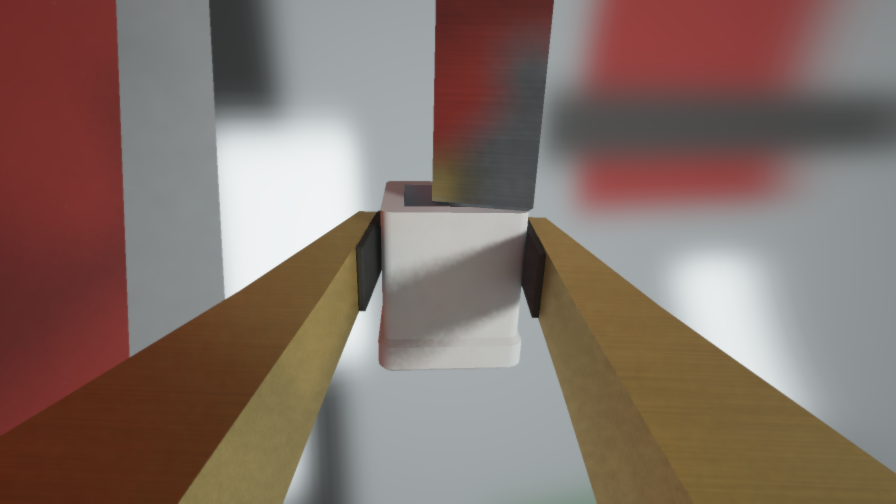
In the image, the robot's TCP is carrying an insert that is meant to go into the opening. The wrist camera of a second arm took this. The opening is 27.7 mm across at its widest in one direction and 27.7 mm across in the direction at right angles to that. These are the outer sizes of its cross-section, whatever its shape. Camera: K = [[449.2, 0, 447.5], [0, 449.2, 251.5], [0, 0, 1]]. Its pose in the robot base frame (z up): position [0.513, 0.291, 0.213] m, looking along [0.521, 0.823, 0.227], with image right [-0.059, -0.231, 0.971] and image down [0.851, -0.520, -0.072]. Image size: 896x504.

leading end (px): (486, 197)
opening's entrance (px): (450, 194)
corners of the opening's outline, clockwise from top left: (404, 184), (487, 185), (504, 207), (403, 206)
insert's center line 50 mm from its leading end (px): (497, 8)
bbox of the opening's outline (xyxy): [403, 184, 504, 207]
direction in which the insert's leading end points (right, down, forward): [-0.03, 0.94, 0.35]
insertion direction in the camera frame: [-0.03, 0.94, 0.35]

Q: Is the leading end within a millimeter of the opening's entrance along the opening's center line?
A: yes
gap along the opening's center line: 0 mm
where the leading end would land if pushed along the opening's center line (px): (486, 197)
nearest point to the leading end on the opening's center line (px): (450, 194)

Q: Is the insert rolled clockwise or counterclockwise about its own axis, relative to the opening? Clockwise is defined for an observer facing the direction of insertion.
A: clockwise

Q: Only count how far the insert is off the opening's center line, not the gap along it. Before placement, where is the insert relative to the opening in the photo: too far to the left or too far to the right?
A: It's too far to the right.

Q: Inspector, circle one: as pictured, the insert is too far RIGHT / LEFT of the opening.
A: Right

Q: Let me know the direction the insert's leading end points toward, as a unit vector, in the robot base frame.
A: [0.98, -0.19, -0.02]

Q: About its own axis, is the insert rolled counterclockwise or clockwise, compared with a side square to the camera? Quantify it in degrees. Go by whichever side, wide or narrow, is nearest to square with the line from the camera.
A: clockwise, 4°

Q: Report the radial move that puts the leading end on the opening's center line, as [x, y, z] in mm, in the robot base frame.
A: [0.7, 4.8, -9.9]
